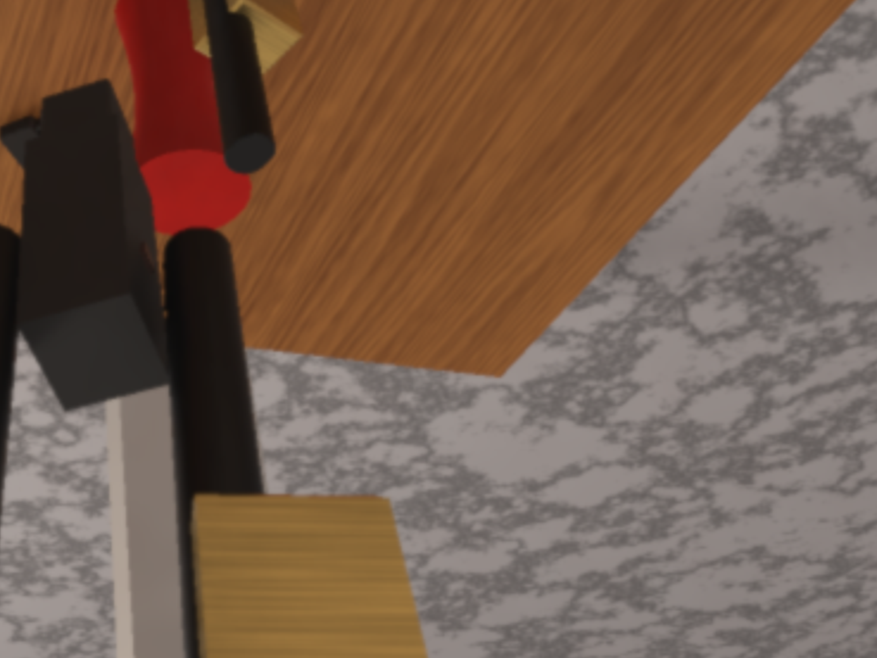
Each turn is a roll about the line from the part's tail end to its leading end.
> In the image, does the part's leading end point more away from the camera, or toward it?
Away
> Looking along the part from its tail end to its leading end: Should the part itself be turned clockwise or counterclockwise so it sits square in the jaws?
Clockwise
